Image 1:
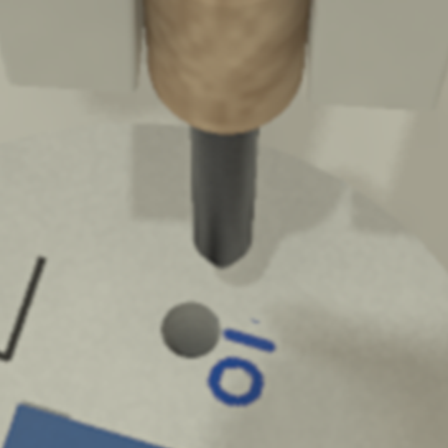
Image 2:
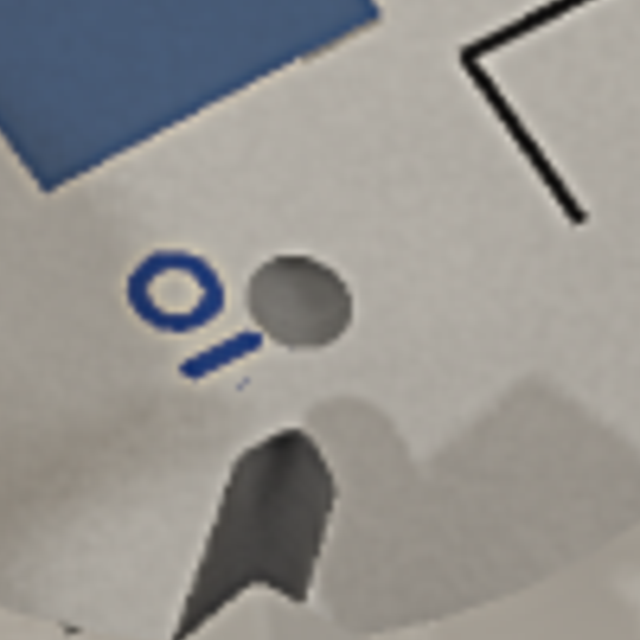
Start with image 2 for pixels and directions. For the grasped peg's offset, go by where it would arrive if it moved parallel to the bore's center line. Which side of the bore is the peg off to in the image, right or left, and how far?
Right, 2.0 mm

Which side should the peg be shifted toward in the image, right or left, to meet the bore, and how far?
Left, 2.0 mm

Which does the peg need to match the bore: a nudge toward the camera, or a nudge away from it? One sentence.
It needs a nudge toward the camera.

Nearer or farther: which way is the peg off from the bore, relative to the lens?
Farther
